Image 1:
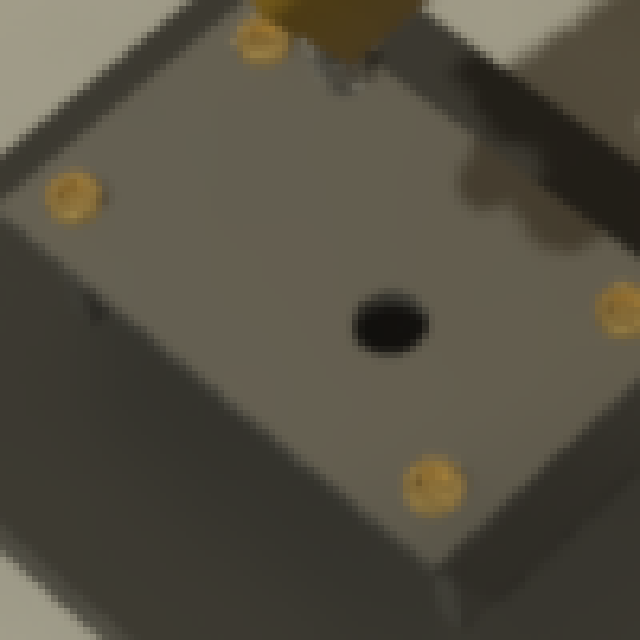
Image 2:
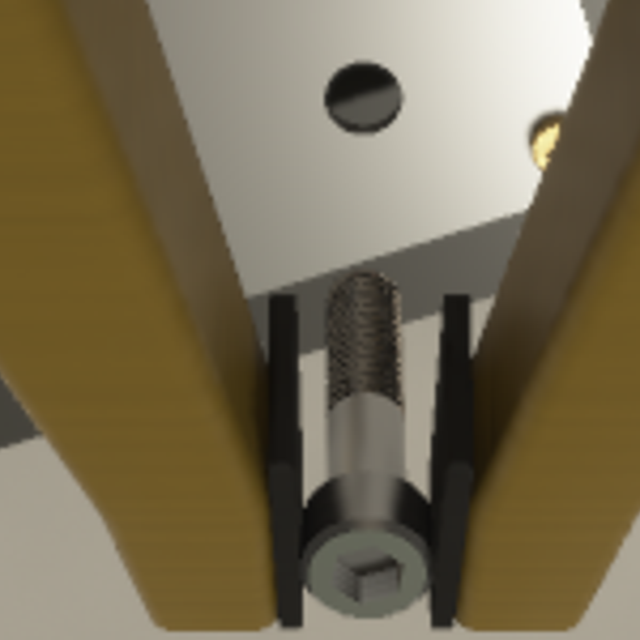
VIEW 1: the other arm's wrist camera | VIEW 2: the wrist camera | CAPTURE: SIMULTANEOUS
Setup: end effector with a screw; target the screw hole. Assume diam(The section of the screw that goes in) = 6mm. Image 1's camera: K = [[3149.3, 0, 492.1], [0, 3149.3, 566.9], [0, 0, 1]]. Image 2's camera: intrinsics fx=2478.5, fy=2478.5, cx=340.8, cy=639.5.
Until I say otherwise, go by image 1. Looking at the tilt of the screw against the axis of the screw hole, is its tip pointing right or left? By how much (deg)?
Can't tell exactly from this view: probably between 15° left and 22° right. I'd look again from closer, or from another side.
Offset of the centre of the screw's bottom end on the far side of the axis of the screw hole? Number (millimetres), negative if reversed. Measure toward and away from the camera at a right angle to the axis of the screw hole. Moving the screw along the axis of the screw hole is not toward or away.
0
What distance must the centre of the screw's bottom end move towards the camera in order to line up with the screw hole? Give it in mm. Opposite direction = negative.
0
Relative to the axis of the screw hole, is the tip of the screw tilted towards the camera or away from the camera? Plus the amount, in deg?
Can't tell exactly from this view: probably between 24° towards and 12° away. A closer look or another angle would help.
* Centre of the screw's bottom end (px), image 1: [347, 66]
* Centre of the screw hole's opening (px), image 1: [390, 323]
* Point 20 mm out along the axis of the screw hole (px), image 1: [368, 193]
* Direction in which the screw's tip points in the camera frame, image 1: [0.15, 0.44, 0.88]
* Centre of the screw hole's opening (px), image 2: [363, 98]
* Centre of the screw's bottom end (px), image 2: [364, 299]
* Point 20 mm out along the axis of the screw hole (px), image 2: [363, 198]
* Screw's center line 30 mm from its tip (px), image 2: [367, 545]
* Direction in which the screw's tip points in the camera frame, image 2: [0.00, -0.68, 0.74]
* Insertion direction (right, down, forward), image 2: [0.01, -0.60, 0.80]
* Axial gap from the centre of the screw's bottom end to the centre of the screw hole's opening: 37 mm
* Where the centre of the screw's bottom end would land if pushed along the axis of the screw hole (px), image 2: [363, 98]
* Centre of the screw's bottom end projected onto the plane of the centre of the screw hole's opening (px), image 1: [390, 323]
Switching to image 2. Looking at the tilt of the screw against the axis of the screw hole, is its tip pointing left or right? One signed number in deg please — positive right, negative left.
0
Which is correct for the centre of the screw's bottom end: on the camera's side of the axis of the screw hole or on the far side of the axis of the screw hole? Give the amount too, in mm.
0 mm
